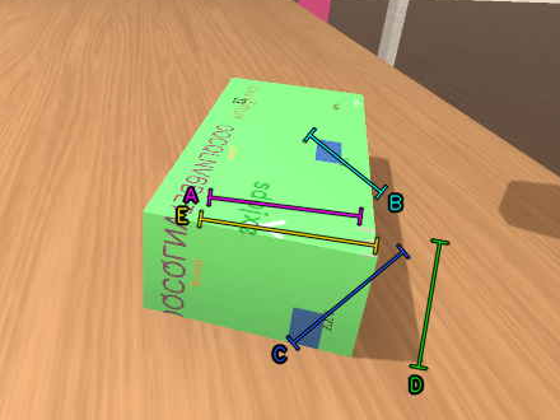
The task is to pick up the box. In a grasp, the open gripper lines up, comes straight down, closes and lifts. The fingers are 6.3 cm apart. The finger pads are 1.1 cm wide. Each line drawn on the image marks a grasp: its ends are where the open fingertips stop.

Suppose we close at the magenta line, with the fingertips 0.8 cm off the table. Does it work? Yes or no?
No
